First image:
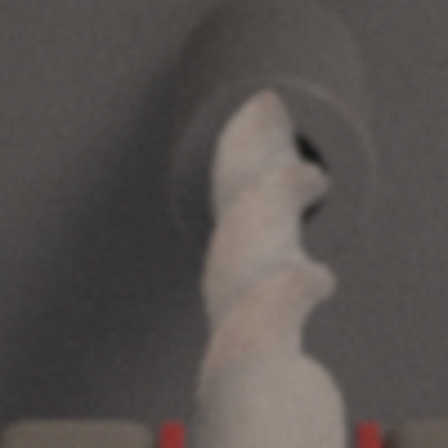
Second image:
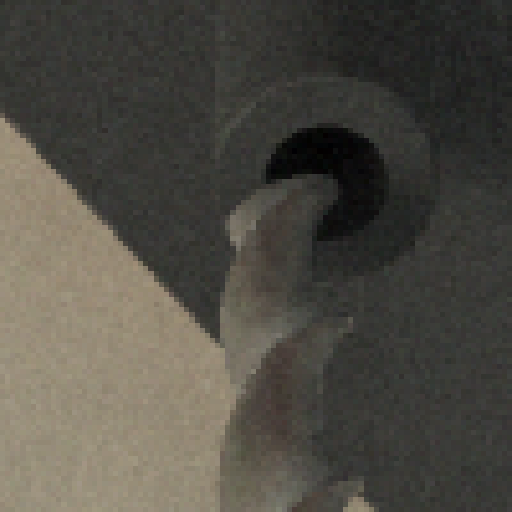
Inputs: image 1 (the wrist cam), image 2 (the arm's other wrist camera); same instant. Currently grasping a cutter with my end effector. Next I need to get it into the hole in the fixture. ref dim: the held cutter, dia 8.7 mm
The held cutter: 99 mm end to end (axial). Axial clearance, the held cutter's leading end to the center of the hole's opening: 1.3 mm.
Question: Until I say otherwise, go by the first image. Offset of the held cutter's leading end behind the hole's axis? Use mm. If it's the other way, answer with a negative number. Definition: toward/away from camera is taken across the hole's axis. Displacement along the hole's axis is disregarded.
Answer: -3
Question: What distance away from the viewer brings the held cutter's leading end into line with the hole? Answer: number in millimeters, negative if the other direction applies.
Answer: 3
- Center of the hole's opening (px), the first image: (270, 180)
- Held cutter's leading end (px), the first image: (269, 144)
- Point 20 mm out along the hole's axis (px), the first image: (270, 262)
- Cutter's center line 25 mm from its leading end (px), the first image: (269, 249)
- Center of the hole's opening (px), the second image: (326, 183)
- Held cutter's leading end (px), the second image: (283, 206)
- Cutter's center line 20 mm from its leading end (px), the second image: (286, 331)
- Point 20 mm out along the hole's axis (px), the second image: (330, 306)
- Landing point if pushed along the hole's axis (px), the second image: (283, 199)
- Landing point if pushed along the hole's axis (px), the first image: (269, 139)
